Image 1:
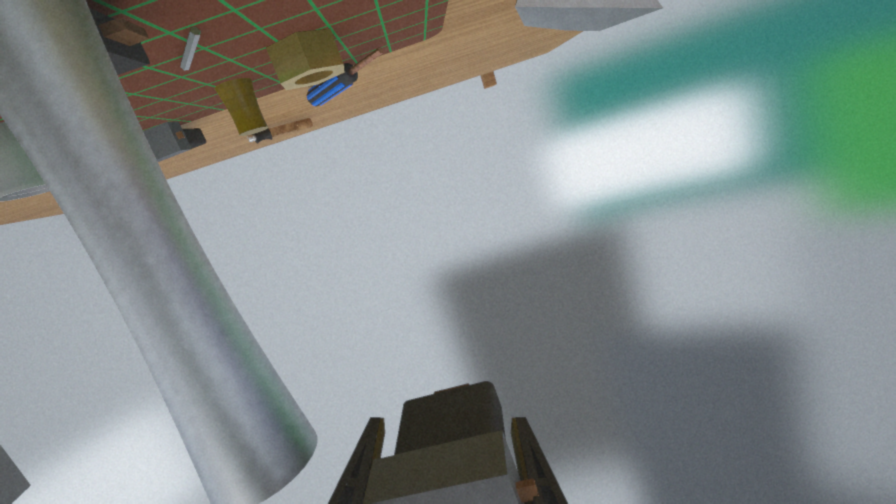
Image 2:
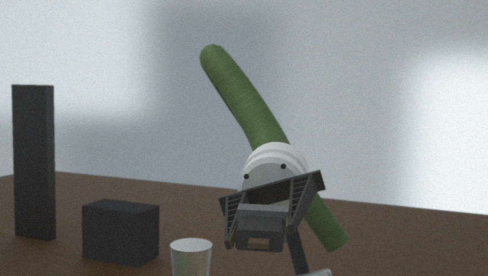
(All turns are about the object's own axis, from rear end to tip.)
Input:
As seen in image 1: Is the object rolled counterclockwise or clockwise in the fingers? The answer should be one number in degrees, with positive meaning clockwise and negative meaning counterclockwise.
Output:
-19

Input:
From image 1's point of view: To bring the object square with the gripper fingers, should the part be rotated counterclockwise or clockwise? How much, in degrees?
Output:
19° clockwise
